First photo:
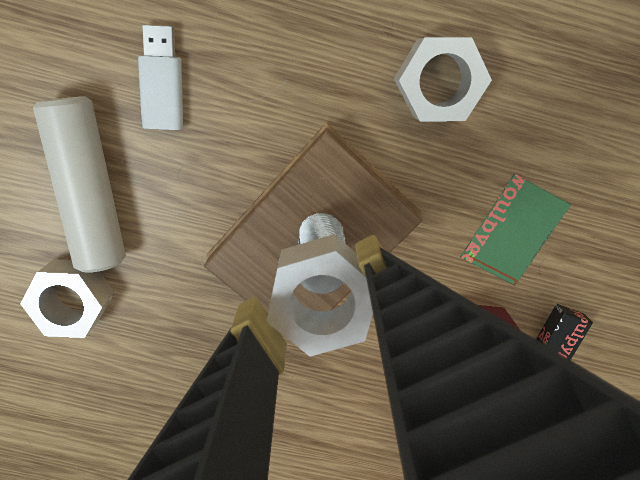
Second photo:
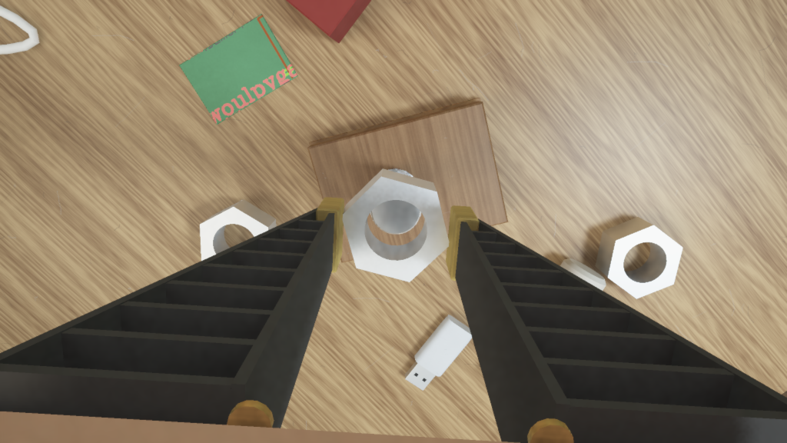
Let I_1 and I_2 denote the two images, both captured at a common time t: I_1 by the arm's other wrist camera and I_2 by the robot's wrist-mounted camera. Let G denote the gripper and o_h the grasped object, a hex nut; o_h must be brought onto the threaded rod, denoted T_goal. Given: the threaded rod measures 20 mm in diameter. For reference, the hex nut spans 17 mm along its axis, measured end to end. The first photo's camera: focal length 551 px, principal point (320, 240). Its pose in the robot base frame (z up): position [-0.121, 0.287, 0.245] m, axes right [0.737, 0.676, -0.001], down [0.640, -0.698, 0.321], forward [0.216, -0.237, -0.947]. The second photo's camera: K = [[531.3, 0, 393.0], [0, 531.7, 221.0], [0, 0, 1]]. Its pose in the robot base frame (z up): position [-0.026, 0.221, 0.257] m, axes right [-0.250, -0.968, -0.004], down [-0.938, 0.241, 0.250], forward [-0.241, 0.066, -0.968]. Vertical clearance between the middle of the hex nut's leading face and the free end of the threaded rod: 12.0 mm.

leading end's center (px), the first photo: (322, 284)
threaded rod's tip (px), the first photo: (322, 270)
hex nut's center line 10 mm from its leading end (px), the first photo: (322, 296)
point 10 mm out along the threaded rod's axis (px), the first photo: (322, 281)
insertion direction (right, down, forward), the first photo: [0.00, -0.32, 0.95]
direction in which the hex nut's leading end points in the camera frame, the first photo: [0.00, -0.32, 0.95]
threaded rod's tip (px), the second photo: (395, 210)
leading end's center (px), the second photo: (395, 218)
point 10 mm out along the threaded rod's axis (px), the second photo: (395, 216)
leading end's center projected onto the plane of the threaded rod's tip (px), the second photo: (395, 210)
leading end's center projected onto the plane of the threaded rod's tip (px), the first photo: (322, 270)
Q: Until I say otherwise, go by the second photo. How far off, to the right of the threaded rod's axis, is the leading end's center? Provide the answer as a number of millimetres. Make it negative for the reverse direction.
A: 0
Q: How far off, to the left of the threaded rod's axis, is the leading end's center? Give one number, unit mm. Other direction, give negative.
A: 0
